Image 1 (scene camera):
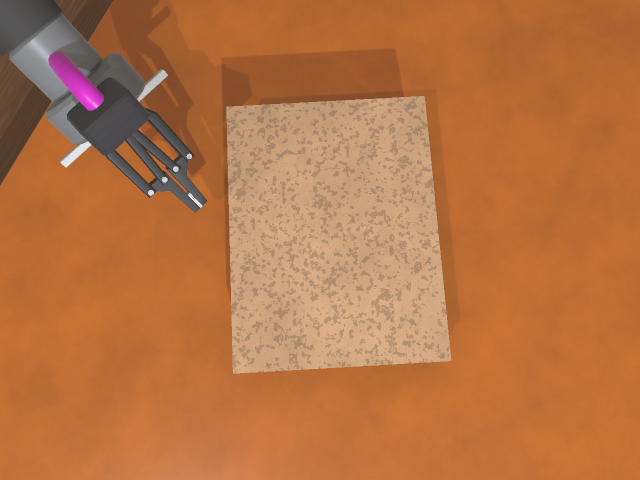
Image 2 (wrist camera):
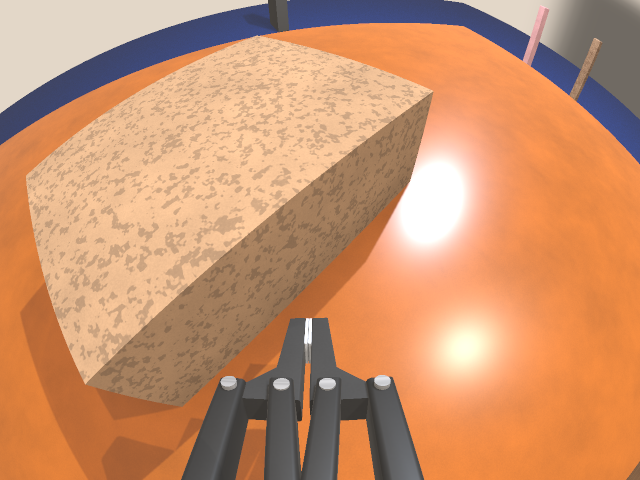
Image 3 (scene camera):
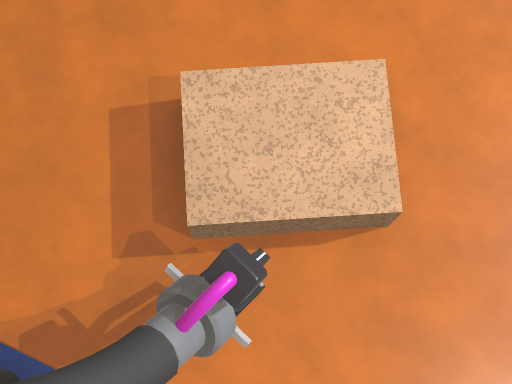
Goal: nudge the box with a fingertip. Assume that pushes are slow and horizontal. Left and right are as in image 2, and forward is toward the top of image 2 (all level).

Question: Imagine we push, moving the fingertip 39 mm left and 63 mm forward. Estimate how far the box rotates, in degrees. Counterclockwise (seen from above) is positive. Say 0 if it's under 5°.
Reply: 0

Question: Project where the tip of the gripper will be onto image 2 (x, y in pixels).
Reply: (236, 206)

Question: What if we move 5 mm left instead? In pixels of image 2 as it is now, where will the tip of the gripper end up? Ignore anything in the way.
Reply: (297, 328)

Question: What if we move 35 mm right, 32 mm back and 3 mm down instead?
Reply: (401, 406)

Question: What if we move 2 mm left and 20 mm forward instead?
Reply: (306, 282)

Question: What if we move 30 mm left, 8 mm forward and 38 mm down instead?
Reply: (256, 334)
